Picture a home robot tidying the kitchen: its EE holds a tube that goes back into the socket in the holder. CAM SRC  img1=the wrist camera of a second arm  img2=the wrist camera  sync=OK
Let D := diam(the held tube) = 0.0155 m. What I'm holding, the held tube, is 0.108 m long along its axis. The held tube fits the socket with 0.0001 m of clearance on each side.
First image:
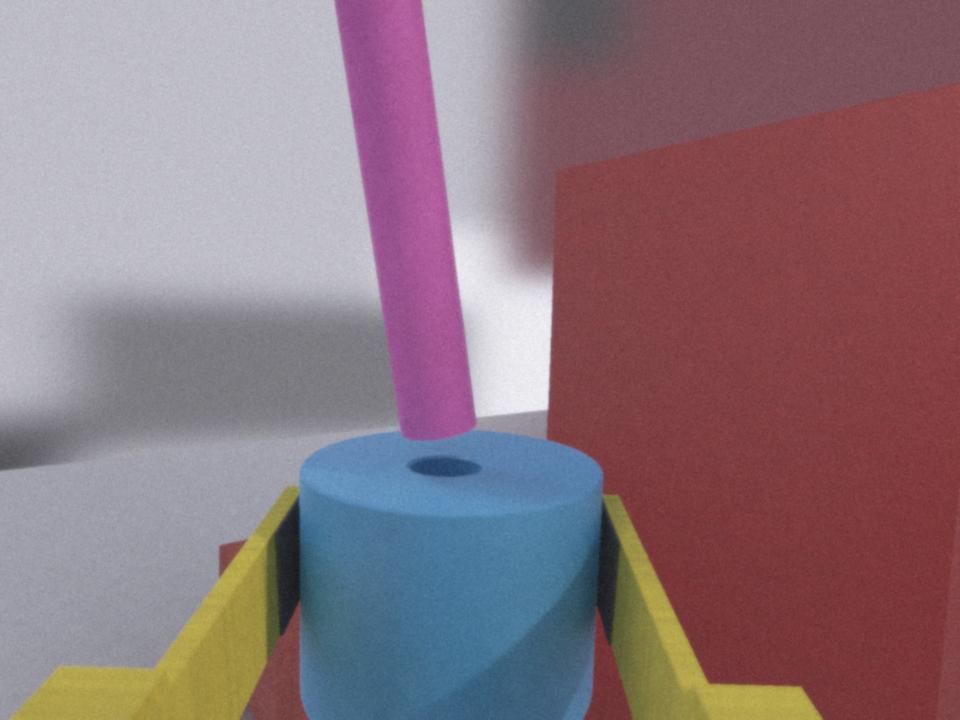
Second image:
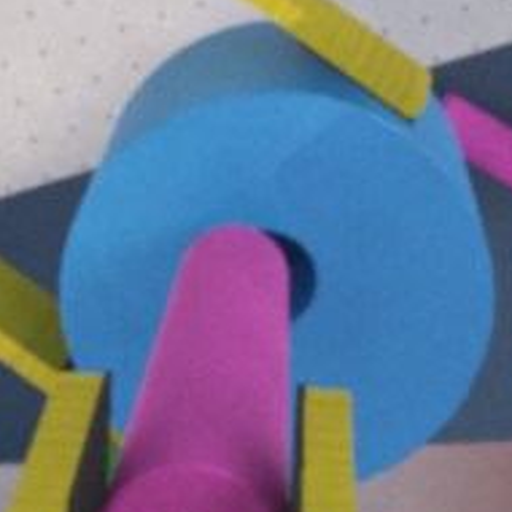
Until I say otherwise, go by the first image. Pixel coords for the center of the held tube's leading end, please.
[439, 427]
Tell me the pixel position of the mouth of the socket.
[445, 465]
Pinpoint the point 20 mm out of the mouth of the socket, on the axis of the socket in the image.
[447, 373]
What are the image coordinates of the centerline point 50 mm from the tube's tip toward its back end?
[403, 175]
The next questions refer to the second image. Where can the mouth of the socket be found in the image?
[262, 281]
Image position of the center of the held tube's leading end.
[233, 278]
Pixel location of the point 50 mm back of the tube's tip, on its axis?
[219, 369]
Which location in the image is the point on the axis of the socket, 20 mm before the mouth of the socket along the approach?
[257, 336]
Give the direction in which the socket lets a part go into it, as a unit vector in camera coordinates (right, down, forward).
[0.01, -0.24, 0.97]
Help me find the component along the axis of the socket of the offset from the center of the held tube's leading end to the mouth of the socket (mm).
9 mm
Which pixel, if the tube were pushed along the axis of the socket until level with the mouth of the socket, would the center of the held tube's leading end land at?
[236, 255]
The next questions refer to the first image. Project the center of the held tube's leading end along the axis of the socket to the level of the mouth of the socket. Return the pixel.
[438, 472]
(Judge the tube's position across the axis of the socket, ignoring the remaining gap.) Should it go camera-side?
No.
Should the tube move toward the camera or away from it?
away
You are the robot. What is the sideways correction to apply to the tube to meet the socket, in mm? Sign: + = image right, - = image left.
+2 mm
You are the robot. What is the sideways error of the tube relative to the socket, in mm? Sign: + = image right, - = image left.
-2 mm
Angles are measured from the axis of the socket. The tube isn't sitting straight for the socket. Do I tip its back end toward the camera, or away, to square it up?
Away
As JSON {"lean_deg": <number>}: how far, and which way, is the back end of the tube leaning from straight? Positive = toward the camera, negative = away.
{"lean_deg": 4.3}
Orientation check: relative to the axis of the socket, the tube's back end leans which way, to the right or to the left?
left
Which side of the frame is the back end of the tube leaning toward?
Left
